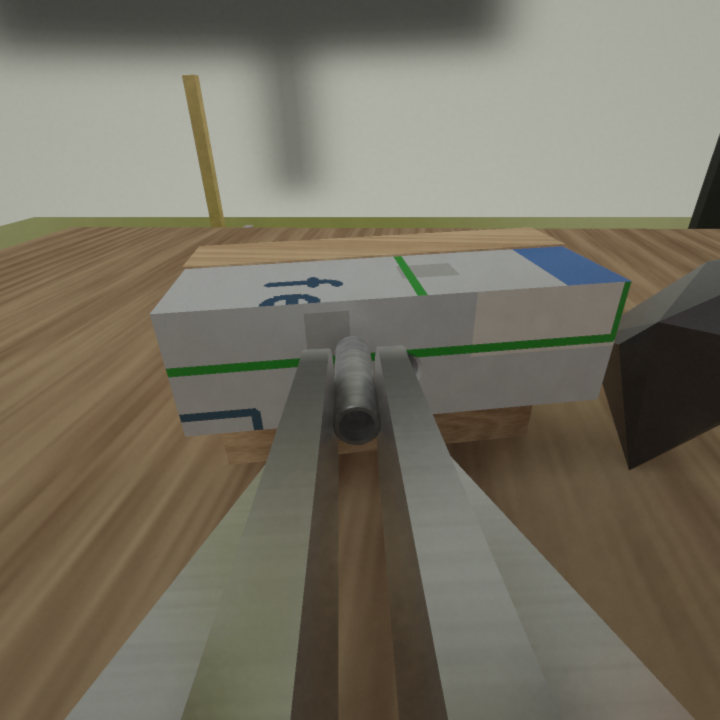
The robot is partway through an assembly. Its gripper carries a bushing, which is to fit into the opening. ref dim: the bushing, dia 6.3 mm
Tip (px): (352, 352)
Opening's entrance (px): (401, 371)
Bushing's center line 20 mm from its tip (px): (356, 409)
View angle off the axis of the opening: 33°
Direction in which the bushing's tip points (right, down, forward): [-0.04, -0.42, 0.91]
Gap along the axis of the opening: 2.5 mm
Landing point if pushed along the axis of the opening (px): (351, 345)
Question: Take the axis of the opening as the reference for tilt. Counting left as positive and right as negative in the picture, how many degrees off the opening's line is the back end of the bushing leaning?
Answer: 3°
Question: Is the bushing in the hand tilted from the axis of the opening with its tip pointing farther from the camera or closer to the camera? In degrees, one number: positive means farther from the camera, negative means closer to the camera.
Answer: 6
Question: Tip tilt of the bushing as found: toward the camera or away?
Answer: As found, the tip is tilted 6° away from the camera.
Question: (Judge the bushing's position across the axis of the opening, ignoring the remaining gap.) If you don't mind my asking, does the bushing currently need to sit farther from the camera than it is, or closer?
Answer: farther
